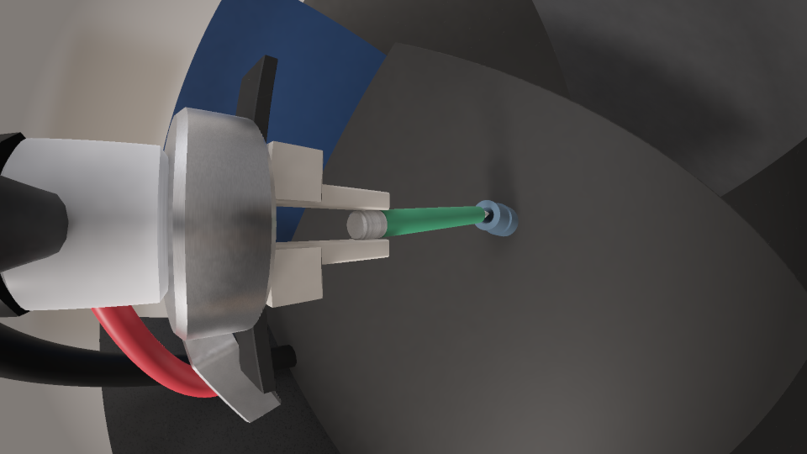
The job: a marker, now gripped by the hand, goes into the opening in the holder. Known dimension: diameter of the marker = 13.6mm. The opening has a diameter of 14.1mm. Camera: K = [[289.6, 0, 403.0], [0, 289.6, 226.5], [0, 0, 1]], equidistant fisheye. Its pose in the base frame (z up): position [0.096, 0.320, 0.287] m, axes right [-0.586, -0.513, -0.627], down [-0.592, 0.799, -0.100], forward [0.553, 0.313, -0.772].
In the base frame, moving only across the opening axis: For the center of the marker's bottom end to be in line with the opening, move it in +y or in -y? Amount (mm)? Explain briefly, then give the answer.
Move down in the image ≈ 1.7 mm, along [-0.29, 0.96, 0.00]
Move away from the camera ≈ 3.8 mm, along [0.96, 0.29, 0.00]
y: 1.7 × 0.96 + 3.8 × 0.29 = 2.7 mm
Answer: +y, 2.7 mm

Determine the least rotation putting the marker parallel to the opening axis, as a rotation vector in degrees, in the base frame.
[8, 5, 0]

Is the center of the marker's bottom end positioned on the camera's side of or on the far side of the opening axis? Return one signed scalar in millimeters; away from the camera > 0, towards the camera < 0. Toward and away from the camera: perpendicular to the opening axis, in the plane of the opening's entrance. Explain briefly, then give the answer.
Leading end at (488, 213), opening at (486, 215)
Gap along the axis ≈ 4.8 mm
Pushed straight in, it lands at (490, 214)
Its miss has a component of 3.9 px towards the camera
Scale that way ≈ 1.03 px/mm
Offset = 3.9 / 1.03 = 3.8 mm
Answer: -3.8

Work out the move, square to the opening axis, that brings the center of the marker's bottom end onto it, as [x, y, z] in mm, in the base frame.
[3.1, 2.8, 0.0]
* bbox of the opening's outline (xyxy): [478, 207, 493, 222]
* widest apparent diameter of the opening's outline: 16 px
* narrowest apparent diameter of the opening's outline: 14 px
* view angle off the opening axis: 24 degrees
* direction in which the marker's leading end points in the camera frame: [0.64, -0.07, 0.77]
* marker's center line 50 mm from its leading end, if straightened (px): (462, 204)
